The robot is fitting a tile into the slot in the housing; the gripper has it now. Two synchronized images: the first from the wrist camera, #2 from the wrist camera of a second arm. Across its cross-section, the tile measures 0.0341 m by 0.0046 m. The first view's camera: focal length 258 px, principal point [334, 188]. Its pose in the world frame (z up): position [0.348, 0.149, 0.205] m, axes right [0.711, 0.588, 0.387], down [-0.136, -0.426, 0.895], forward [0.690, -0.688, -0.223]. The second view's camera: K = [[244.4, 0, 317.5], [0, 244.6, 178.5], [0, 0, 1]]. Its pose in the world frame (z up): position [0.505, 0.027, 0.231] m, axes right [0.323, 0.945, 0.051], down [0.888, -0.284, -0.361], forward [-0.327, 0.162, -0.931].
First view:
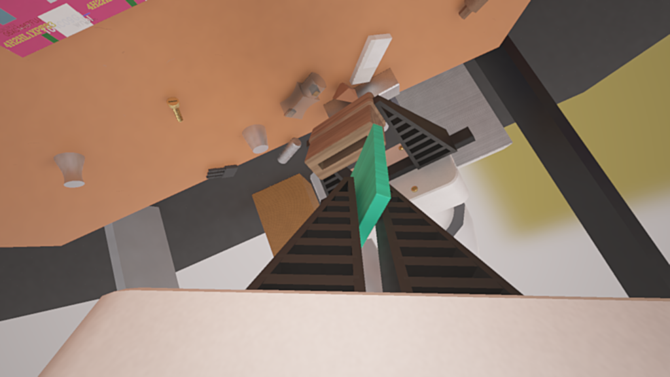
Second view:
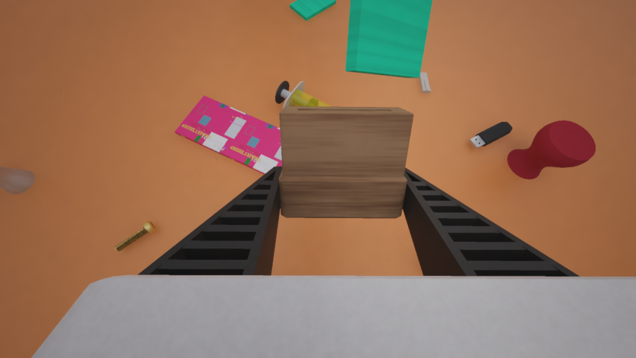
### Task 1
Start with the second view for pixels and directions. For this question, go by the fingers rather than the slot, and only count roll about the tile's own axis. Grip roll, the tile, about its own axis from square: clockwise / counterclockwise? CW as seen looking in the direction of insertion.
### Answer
Clockwise
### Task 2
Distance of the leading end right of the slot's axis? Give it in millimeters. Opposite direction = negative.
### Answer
13.6
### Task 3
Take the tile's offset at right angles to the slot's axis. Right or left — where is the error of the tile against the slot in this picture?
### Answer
Right
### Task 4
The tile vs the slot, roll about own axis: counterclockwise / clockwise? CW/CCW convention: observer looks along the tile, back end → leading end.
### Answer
Counterclockwise
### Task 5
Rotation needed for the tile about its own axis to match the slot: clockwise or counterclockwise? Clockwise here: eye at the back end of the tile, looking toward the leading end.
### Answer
Clockwise
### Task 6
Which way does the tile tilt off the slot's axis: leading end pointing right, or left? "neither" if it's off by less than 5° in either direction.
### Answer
neither
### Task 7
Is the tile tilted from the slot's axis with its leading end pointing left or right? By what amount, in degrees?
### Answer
1° left
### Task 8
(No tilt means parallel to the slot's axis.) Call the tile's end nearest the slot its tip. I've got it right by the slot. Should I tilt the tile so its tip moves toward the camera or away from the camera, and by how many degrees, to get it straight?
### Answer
Tip away from the camera, 4°
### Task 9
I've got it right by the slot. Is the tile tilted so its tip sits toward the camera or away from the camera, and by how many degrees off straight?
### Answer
Tip toward the camera, 4°
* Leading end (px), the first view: [364, 154]
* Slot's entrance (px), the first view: [343, 153]
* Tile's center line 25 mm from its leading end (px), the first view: [363, 182]
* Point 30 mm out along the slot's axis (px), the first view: [339, 187]
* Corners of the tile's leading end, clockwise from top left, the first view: [373, 123], [382, 126], [357, 181], [349, 179]
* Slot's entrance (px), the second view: [344, 109]
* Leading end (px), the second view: [385, 75]
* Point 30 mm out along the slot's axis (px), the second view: [349, 13]
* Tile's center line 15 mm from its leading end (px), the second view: [392, 25]
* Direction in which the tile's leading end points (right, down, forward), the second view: [-0.04, 0.94, 0.34]
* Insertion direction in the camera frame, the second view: [-0.01, 0.92, 0.40]
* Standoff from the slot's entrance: 11.9 mm
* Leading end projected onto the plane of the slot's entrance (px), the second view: [381, 110]
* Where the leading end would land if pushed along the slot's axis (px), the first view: [364, 143]
